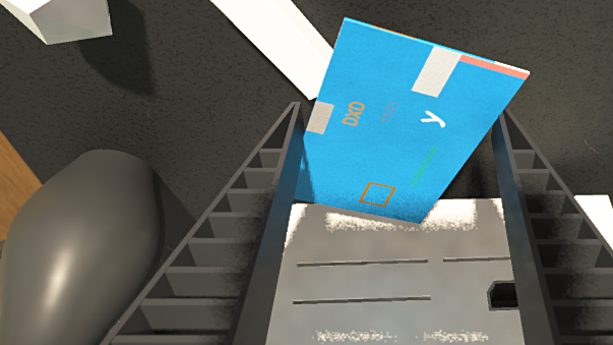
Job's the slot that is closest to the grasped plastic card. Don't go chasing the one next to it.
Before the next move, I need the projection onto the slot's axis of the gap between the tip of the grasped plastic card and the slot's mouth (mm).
31.2 mm
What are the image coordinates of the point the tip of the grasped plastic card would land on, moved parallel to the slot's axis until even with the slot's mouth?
[359, 252]
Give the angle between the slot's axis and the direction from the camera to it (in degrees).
29 deg
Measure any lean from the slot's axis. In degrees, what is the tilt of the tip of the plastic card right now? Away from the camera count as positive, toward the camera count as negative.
+5°
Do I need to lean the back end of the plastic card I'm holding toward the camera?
No.
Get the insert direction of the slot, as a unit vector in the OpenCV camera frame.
[0.00, 0.67, 0.74]
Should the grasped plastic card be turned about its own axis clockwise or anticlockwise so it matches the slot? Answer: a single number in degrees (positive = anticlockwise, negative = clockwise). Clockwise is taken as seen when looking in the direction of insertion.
2
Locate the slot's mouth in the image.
[362, 262]
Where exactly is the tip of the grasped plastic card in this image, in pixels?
[353, 210]
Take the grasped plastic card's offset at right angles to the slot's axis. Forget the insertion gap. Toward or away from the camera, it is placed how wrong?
Too far away from the camera
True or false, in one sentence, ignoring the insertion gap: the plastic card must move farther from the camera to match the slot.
False, it must not move farther from the camera.
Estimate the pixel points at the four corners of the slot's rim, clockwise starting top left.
[299, 263], [425, 259], [425, 261], [299, 265]
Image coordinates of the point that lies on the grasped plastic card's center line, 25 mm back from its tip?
[373, 173]
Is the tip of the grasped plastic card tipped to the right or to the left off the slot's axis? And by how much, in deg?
left, 20 deg
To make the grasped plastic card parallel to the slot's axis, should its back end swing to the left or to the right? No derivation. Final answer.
left
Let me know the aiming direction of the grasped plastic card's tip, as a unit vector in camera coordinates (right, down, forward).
[-0.35, 0.61, 0.71]
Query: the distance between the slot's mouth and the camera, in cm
23.5 cm
